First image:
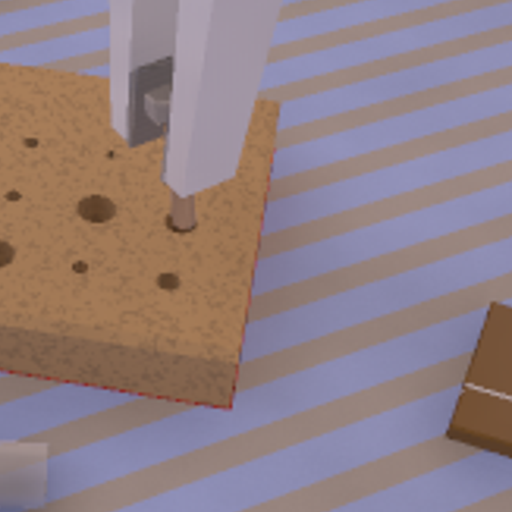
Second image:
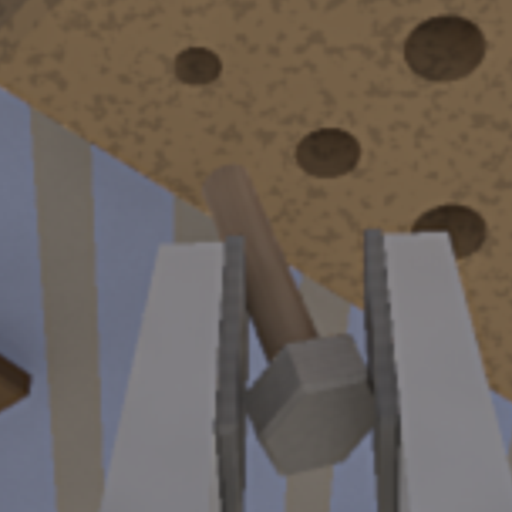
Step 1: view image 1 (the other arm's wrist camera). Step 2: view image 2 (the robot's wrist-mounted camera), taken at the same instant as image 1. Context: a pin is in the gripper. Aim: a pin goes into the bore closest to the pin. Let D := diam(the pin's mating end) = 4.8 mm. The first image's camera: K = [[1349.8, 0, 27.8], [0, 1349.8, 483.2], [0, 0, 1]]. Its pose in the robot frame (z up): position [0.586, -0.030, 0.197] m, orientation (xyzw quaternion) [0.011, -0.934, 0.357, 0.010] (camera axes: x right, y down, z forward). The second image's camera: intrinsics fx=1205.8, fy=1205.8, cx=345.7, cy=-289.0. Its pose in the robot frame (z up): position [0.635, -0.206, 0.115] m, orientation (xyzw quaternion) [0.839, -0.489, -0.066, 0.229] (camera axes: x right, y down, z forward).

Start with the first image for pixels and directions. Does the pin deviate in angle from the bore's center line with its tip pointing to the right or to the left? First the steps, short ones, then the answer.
Tip at [184, 224]
10 mm back along its center line: [180, 179]
If it were straight, that would be at [189, 186]
The difference has a component of 10.1 px to the left
At about 5.07 px/mm, that's 10.1 / 5.07 = 2.0 mm
Its back end leans asin(2.0 / 10) = 12° that way, so its tip points to the right
Answer: Right
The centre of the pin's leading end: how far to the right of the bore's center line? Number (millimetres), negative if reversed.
+1.9
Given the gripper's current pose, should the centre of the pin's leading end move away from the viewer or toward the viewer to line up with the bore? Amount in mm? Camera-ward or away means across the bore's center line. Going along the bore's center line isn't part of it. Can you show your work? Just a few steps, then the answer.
The first image: tip at [184, 224], bore at [167, 281]
The second image: tip at [224, 179], bore at [197, 66]
Let g be the gap along the axis, d the offset away from the first image's camera, and s the offset to the right in the first image
s ≈ 1.9 mm
In the first image it looks 11.6 mm out along the axis: 0.72 g + 0.7 d = 11.6
In the second image it looks 3.7 mm across the axis (right is positive): 0.85 d - 0.52 s = 3.7
Solving: g = 10.7 mm, d = 5.5 mm
Answer: Toward, 5.5 mm
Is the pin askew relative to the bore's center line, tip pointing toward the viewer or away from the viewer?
Toward
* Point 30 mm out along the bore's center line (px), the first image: [182, 167]
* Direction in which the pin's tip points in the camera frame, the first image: [0.15, 0.80, 0.58]
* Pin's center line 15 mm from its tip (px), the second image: [272, 299]
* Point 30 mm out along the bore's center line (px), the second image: [172, 309]
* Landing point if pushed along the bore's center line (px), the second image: [228, 102]
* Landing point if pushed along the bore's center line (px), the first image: [179, 263]
